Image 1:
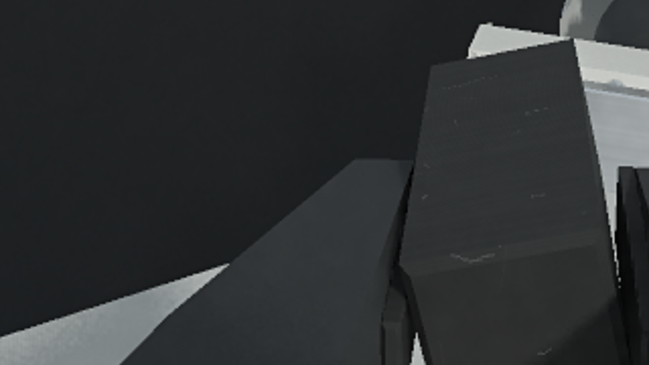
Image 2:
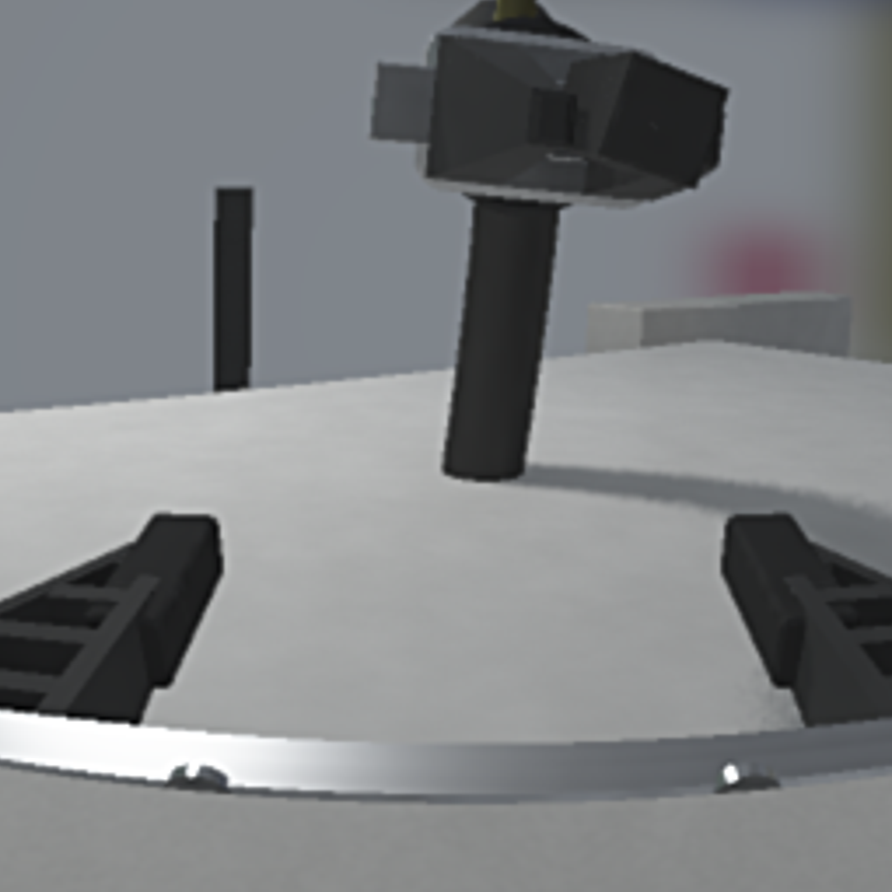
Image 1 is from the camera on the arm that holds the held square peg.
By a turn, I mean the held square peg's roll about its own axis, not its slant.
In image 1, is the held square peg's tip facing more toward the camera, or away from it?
Away
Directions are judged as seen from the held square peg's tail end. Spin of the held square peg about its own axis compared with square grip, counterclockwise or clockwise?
Counterclockwise
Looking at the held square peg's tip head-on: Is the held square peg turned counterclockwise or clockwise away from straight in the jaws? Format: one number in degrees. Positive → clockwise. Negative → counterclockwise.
12.7
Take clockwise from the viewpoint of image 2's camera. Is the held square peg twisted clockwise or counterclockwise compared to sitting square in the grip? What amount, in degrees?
Clockwise, 12.7°
